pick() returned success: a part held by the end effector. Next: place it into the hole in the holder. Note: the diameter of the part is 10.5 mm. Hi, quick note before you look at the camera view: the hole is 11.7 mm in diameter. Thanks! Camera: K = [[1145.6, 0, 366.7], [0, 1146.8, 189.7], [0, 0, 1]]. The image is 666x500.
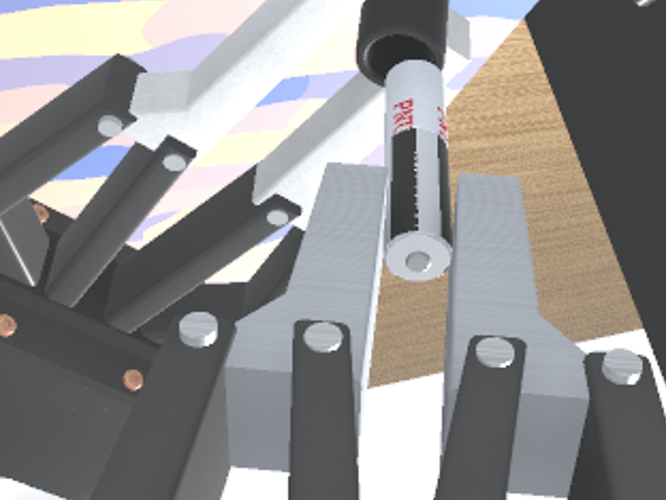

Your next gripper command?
Swing the part's tail end 3.5° to the left and 10.6° further from the camera, pivoting on its leading end. Shift the part 3 mm to the left and 4 mm nearer to the camera. Then slide it straight in.

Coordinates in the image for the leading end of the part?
x=414, y=82

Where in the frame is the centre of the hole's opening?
x=399, y=60

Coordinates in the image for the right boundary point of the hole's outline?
x=432, y=63

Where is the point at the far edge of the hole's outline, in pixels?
x=397, y=83

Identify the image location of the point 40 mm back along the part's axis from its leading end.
x=417, y=239

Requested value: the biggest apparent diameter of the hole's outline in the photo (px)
67 px

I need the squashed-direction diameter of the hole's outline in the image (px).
47 px

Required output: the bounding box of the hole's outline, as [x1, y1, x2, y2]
[366, 36, 432, 83]

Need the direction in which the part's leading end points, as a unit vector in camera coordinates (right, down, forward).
[0.02, -0.66, 0.75]

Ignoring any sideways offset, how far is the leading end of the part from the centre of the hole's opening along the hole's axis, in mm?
1 mm

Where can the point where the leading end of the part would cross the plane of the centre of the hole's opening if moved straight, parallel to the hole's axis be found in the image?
x=415, y=78

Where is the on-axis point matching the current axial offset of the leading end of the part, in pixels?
x=399, y=65

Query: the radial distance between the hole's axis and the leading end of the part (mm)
5 mm
